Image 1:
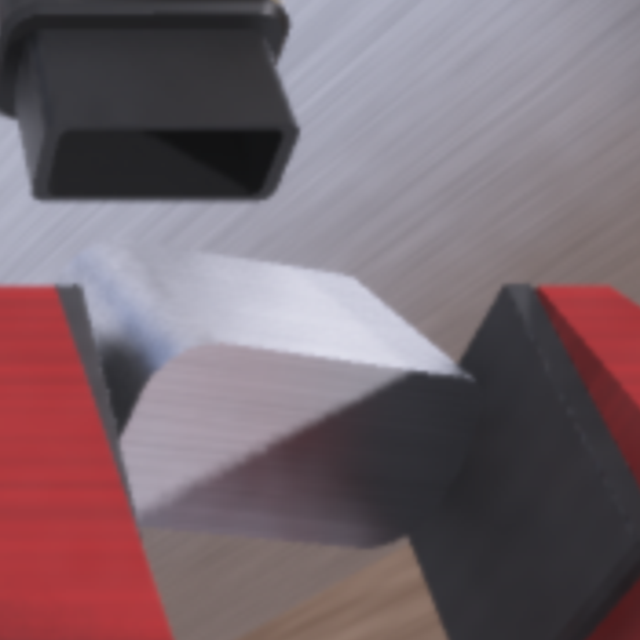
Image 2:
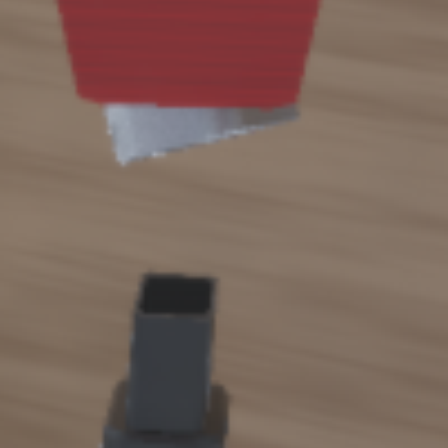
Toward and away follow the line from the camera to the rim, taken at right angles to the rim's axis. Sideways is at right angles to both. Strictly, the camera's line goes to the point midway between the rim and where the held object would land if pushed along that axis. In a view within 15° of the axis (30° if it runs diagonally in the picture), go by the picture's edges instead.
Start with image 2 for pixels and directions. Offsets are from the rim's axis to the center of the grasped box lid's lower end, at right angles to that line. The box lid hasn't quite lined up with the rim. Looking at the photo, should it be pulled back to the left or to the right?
It should be pulled back to the left.

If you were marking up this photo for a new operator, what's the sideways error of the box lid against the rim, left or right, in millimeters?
Right, 2.1 mm

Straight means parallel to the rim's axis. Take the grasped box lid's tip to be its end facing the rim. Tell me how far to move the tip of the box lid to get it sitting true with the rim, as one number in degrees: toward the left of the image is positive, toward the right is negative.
18.4°

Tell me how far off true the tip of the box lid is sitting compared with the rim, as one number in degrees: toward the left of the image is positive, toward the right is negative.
-18.4°

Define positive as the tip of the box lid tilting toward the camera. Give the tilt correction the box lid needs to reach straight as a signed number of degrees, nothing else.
-11.3

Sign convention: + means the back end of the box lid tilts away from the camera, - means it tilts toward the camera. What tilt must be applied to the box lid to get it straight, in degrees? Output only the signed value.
-11.3
